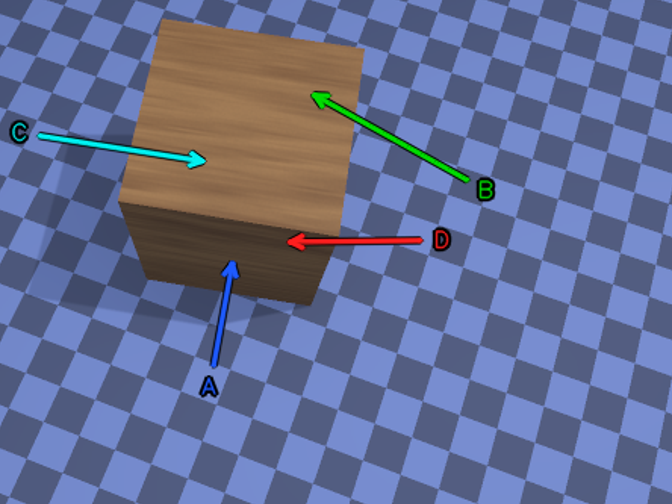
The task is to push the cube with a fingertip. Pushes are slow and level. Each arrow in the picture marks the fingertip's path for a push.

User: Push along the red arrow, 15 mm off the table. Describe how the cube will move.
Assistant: It slides, and turns clockwise by about 30° (seen from above).
